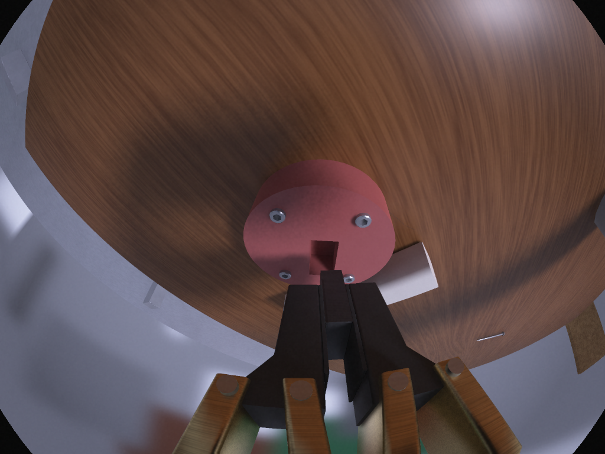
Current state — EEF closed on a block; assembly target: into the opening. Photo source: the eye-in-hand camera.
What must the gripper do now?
Tilt the block's rear end 6° left and 19° away from the camera, pivoting on its leading end. Shift the block 0.0032 m left and 0.0021 m away from the camera. Then push it straight in.

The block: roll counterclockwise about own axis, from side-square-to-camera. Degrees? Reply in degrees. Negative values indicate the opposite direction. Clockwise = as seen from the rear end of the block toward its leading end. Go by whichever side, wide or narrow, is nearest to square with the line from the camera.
-9
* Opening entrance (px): (322, 259)
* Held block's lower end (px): (329, 291)
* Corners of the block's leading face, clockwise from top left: (320, 270), (341, 269), (337, 309), (318, 309)
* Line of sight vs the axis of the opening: 52°
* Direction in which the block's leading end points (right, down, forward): [0.01, -0.42, 0.91]
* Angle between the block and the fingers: 0°
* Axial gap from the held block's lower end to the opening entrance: 0.0168 m
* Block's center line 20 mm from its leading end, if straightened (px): (327, 340)
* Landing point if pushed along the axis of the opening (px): (330, 257)
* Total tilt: 20°
